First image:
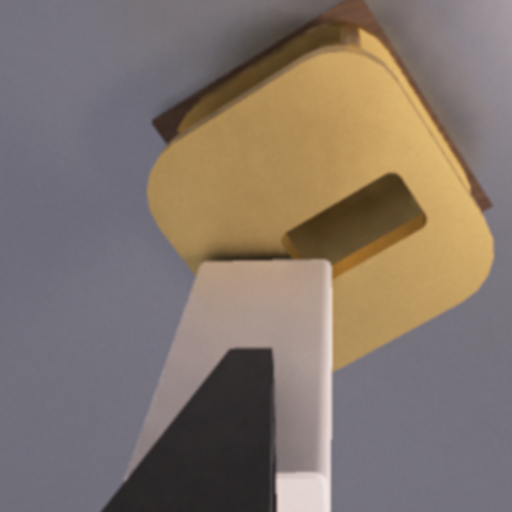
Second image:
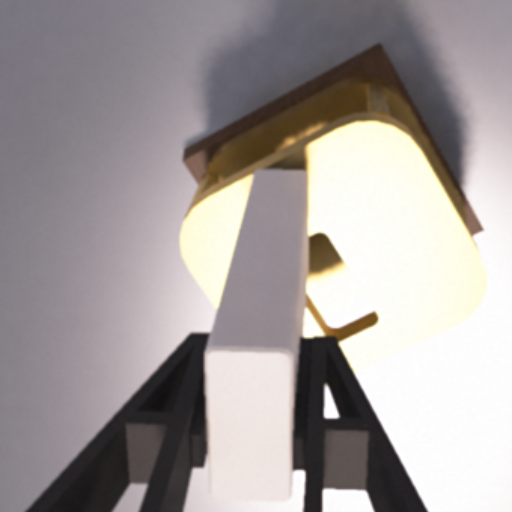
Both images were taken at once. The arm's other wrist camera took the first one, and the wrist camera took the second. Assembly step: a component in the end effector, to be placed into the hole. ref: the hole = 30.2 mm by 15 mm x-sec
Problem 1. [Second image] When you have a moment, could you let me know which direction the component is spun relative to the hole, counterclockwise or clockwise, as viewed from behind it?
Clockwise
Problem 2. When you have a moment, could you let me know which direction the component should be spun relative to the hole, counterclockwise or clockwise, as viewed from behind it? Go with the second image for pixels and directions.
Counterclockwise
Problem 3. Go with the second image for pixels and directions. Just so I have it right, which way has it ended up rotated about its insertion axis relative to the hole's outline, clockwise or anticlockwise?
Clockwise
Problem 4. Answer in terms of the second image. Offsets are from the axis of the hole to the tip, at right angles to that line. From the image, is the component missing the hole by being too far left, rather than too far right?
Yes
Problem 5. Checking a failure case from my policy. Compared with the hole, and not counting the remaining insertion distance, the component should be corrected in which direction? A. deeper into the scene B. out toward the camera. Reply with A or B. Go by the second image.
A
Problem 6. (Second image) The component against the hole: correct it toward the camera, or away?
away
